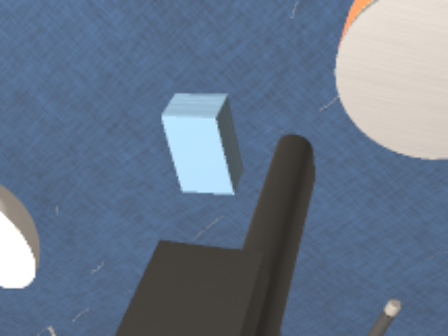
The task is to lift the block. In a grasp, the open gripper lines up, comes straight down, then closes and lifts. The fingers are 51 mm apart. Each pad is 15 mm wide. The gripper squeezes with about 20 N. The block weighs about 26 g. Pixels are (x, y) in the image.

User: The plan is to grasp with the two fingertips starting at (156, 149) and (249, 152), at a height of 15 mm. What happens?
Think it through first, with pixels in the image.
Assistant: Way in: clear.
The fingers overlap it by 7 mm from their tips.
Width at the pads: 27 mm
Once gripped, the pads press on it head-on.
Weight: about 26 g
Center of mass: (204, 144), 2 mm horizontally from the middle of where it's gripped
The pads can hold that.
Answer: It's held firmly, and lifts cleanly.
